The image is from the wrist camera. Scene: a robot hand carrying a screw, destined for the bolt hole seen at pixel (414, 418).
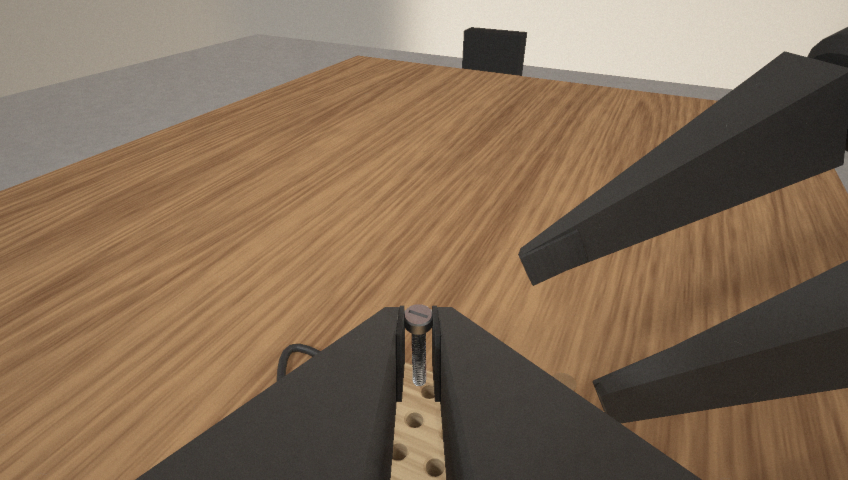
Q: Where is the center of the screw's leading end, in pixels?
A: (419, 381)
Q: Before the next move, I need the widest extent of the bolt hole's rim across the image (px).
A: 17
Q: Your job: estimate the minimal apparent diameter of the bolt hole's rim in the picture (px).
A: 15
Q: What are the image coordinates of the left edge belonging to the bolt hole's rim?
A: (406, 418)
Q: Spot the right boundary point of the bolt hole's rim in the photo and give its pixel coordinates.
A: (423, 418)
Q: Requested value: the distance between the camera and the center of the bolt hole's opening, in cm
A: 14.2 cm
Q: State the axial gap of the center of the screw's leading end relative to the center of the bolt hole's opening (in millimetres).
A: 7.5
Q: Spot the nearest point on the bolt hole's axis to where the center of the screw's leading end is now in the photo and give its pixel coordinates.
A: (414, 402)
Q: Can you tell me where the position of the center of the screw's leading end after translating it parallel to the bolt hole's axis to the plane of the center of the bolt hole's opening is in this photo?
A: (419, 397)
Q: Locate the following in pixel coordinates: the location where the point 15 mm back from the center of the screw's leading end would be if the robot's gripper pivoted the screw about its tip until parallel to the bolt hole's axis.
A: (419, 344)
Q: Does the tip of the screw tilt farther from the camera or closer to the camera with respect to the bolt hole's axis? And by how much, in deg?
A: 4° farther
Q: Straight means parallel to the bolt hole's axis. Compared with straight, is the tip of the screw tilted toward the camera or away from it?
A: The tip is tilted 4° away from the camera.
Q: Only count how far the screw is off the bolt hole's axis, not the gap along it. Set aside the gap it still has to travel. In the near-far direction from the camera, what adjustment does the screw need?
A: Move it nearer the camera.
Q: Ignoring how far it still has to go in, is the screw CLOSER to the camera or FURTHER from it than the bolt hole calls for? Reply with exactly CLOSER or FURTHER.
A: FURTHER
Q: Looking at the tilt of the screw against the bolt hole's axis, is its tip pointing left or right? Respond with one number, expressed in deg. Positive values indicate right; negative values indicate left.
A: 1
